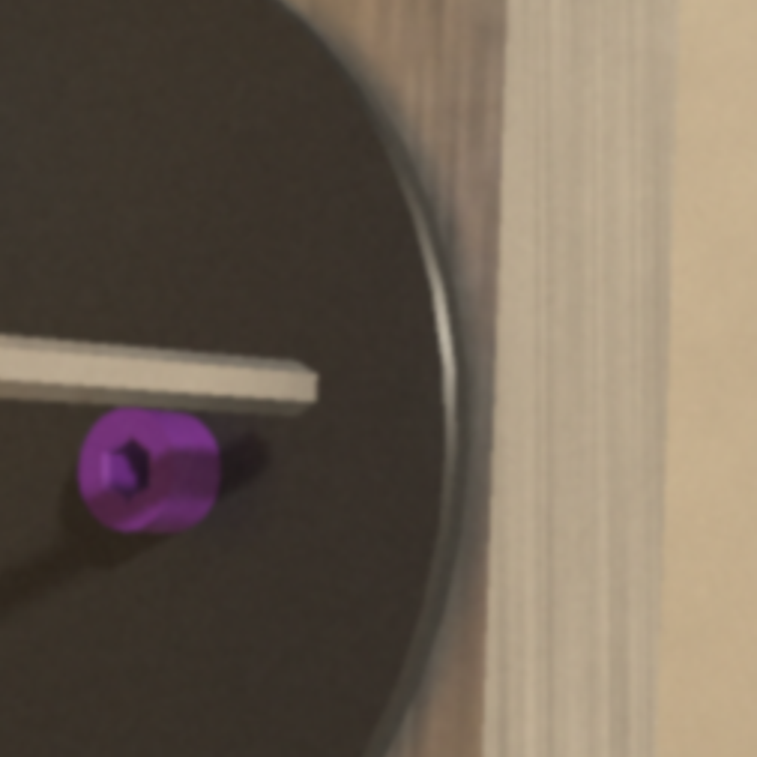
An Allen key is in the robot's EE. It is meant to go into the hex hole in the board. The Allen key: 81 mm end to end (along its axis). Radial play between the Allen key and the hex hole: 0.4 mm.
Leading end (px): (298, 389)
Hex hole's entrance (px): (125, 469)
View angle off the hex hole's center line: 40°
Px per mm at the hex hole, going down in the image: 12.2
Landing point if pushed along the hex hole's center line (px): (315, 391)
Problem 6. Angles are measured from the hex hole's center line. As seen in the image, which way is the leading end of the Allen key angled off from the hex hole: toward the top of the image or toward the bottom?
top
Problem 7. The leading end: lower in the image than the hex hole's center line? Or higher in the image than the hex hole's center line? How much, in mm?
Higher, 7.5 mm
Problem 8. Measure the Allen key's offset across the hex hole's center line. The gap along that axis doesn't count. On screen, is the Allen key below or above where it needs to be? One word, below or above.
above
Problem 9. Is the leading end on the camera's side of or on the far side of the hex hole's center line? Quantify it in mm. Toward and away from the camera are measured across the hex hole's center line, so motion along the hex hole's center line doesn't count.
Camera's side, 17.6 mm
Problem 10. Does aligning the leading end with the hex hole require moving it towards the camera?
No
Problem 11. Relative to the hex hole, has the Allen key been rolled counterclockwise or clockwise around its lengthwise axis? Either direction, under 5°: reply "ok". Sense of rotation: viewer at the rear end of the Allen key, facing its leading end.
ok
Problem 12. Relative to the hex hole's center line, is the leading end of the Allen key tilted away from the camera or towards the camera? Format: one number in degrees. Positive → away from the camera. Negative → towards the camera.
-1
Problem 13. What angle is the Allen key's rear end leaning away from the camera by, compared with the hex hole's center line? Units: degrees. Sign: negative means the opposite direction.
+1
